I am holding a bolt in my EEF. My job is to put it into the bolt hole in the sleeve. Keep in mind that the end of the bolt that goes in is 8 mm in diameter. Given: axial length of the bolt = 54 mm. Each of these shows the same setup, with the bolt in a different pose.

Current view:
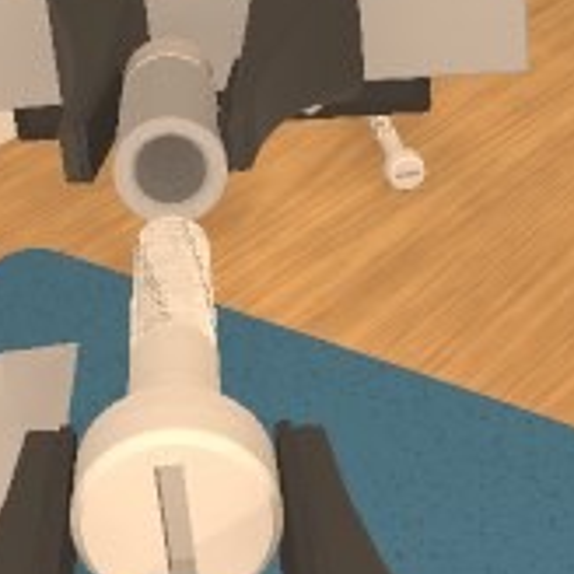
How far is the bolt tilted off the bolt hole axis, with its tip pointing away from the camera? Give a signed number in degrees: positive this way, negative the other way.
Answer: 0

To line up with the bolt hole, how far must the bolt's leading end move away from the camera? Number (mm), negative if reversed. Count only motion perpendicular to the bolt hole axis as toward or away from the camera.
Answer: 0.0
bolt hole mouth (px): x=170, y=171
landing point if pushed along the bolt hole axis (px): x=170, y=171

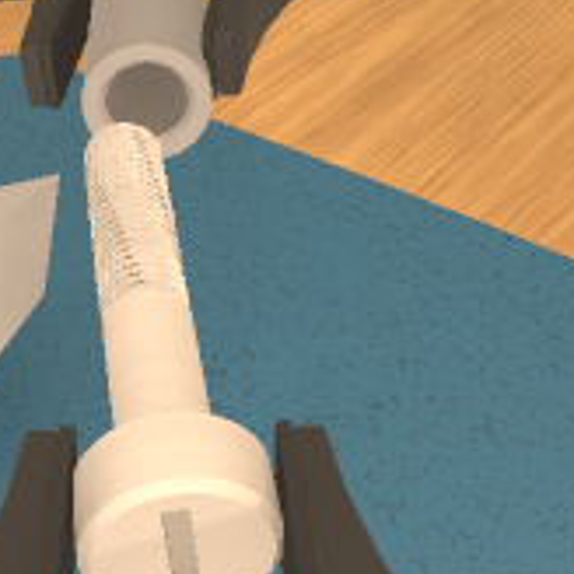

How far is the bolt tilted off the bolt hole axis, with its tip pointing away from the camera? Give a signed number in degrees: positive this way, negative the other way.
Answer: -4

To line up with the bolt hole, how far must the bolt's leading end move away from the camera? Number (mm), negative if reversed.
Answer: -0.5
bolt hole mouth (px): x=146, y=103
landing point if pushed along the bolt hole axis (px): x=124, y=106

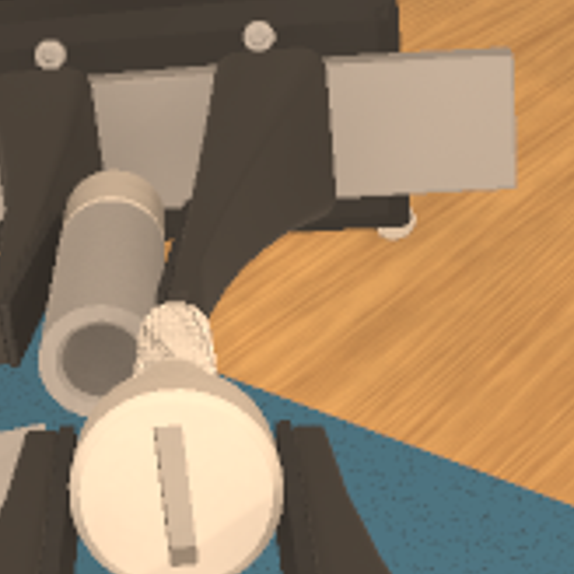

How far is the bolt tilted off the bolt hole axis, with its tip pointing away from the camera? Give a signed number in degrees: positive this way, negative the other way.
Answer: 14

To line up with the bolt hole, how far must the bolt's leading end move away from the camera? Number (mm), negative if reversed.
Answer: 4.1
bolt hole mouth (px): x=101, y=363
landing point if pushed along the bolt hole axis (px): x=175, y=332
